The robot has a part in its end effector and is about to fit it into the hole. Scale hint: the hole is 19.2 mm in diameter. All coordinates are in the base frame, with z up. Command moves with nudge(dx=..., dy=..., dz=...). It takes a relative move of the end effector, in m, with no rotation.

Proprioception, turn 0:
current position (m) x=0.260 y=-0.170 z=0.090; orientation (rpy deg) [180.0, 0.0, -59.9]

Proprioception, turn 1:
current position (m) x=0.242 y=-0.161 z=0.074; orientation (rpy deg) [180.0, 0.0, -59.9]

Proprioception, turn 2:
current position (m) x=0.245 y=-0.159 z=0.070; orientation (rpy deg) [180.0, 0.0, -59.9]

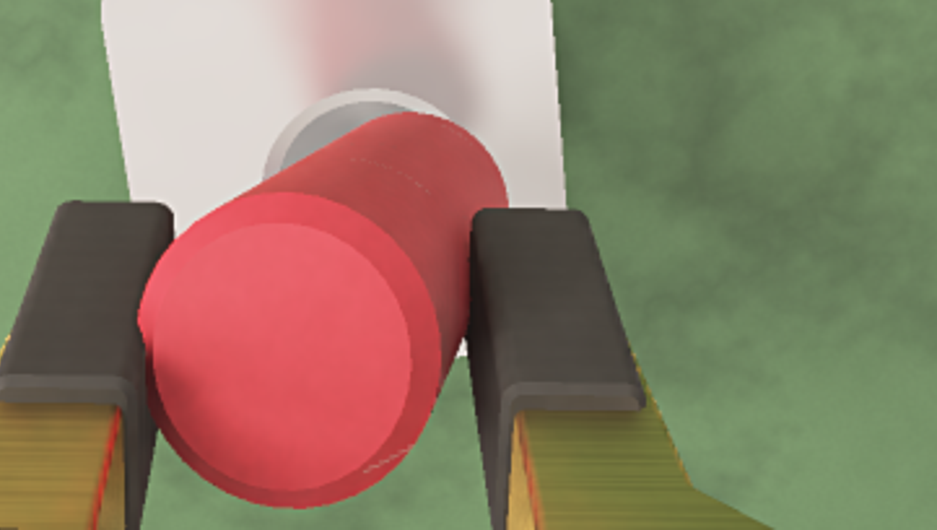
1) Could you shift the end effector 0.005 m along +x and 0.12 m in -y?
nudge(dx=0.005, dy=-0.120, dz=0.000)
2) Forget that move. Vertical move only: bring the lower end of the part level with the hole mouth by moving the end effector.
nudge(dx=0.000, dy=0.000, dz=-0.010)
